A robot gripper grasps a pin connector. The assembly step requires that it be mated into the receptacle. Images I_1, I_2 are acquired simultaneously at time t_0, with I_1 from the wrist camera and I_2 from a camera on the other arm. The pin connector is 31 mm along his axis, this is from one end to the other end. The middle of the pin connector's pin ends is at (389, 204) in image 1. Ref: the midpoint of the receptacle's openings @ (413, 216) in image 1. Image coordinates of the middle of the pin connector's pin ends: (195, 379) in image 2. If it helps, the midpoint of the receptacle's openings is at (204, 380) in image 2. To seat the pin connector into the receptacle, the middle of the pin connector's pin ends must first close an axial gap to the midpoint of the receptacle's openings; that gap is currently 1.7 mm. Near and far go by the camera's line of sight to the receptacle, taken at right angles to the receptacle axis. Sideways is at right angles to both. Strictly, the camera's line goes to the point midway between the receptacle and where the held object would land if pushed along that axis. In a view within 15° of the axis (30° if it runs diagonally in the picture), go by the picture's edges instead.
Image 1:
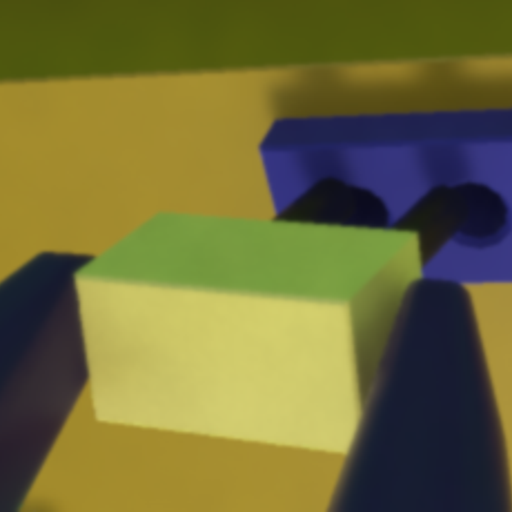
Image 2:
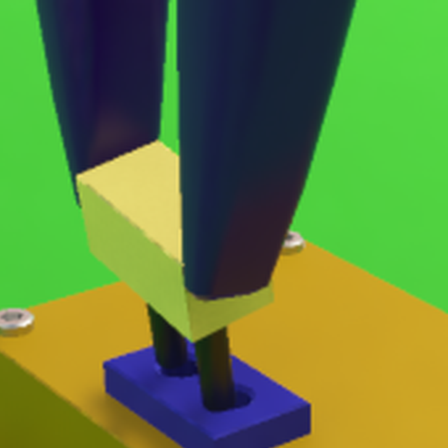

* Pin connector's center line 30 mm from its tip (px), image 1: (223, 356)
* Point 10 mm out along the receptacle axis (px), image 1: (386, 280)
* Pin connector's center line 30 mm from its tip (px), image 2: (170, 206)
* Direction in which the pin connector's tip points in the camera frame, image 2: [0.01, 0.70, 0.71]
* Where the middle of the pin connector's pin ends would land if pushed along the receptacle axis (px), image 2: (195, 389)
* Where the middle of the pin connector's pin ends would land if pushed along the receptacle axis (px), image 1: (393, 194)
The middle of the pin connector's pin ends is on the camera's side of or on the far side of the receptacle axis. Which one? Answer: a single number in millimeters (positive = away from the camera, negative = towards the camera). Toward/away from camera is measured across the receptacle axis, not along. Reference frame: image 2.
-2.7
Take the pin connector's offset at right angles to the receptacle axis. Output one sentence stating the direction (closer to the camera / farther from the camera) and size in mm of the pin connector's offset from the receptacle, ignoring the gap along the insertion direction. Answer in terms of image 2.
The pin connector is 2.7 mm closer to the camera.
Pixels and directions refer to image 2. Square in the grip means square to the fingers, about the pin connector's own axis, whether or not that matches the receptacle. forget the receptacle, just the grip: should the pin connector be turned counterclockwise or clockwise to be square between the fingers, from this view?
clockwise
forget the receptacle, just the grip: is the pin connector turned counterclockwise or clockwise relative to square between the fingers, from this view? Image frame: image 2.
counterclockwise
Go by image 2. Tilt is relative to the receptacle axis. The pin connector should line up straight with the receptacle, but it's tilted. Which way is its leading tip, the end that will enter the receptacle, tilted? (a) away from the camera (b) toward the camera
a
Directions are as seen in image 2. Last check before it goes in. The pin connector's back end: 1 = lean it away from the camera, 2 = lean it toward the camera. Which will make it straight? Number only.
1
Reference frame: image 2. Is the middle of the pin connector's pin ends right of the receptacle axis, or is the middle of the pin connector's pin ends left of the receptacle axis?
Left
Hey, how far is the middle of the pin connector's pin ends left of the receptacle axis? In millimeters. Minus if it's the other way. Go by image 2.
1.3
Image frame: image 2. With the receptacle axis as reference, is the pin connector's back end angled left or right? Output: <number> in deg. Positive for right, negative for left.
-4
